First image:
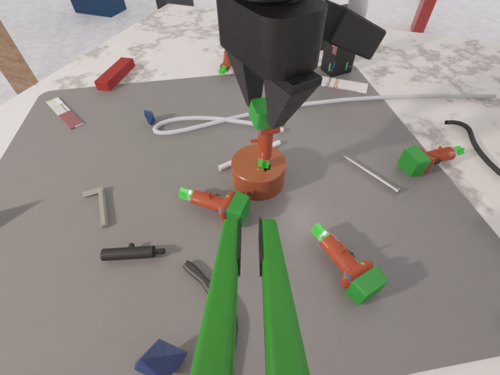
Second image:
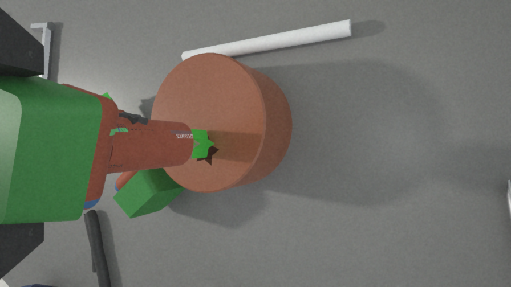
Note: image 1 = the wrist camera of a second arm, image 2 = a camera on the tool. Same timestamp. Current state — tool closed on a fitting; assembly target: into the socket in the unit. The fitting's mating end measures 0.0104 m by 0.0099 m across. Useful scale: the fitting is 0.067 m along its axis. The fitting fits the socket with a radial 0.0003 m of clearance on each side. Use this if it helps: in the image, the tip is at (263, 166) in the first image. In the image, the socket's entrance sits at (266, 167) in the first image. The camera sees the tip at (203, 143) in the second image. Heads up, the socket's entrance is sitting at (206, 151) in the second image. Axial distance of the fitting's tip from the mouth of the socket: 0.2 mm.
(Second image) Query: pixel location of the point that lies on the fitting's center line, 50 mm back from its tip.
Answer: (75, 145)

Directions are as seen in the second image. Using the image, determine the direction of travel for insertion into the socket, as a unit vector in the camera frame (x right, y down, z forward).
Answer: [0.44, 0.00, 0.90]

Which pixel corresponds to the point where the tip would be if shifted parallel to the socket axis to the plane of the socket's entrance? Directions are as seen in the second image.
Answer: (203, 143)

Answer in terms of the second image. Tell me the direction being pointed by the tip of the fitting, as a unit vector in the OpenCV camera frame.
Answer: [0.43, -0.01, 0.90]

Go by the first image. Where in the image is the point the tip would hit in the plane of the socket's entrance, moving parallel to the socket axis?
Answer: (263, 166)

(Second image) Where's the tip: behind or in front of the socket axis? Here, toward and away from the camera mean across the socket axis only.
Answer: behind

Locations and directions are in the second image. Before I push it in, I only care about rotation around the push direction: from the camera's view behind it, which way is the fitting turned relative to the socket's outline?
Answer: Clockwise

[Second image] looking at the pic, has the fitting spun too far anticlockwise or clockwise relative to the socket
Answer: clockwise

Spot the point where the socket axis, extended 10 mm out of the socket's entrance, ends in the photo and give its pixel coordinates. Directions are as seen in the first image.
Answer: (266, 159)

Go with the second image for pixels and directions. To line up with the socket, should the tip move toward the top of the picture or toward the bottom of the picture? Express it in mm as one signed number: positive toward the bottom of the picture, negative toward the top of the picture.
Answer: +2.9

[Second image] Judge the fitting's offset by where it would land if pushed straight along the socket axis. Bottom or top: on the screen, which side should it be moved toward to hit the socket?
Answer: bottom

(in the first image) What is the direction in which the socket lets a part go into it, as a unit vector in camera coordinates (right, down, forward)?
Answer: [0.02, 0.65, 0.76]

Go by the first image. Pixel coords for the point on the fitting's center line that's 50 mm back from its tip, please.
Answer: (266, 123)

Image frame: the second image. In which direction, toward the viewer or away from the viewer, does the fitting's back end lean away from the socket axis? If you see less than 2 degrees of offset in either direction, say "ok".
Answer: ok
